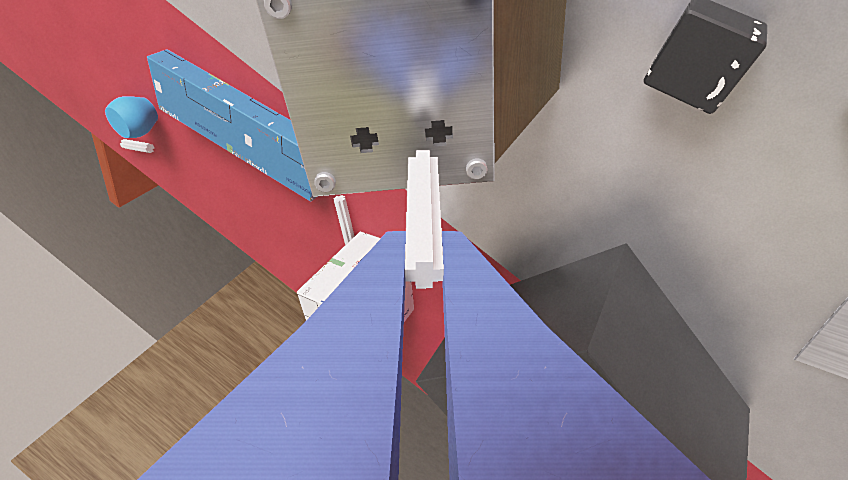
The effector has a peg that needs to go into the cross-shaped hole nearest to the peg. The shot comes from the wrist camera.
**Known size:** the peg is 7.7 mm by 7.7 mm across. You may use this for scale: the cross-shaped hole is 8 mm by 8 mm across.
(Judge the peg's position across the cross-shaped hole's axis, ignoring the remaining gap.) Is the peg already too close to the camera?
No
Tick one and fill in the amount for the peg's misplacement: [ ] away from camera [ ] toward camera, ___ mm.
Away from camera, 1.6 mm
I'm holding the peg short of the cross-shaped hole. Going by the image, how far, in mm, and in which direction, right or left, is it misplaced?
4.7 mm, left
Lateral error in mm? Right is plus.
-4.7 mm
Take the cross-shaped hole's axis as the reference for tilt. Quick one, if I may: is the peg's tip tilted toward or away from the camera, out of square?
Toward
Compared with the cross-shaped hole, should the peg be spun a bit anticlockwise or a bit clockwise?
anticlockwise
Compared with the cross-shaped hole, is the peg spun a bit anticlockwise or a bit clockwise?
clockwise
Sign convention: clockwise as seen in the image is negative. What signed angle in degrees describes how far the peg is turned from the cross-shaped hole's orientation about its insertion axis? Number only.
-5.7
